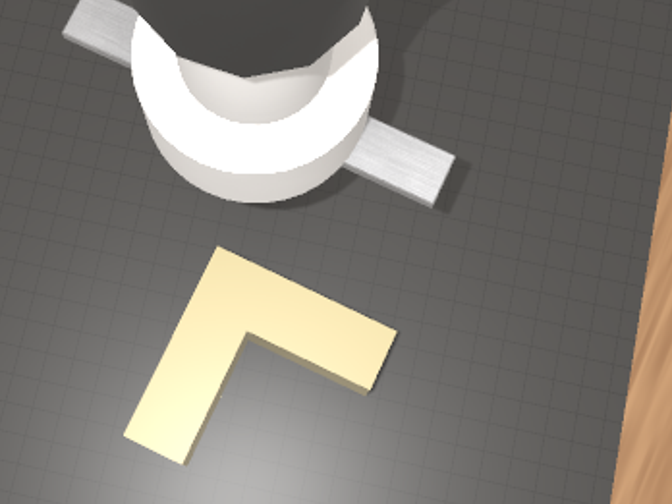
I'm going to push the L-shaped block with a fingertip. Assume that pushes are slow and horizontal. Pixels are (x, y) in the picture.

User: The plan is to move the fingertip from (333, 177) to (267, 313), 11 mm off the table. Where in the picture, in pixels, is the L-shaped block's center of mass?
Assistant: (248, 348)

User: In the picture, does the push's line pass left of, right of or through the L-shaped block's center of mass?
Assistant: Through it

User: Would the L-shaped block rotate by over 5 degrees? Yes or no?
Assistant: No
